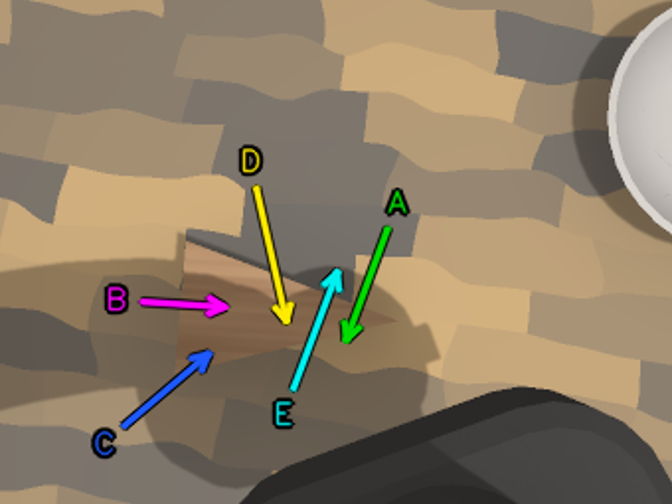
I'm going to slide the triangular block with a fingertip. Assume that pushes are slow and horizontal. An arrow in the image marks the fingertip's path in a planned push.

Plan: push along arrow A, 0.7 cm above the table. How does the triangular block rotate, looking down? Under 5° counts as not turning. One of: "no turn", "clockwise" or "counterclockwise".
clockwise
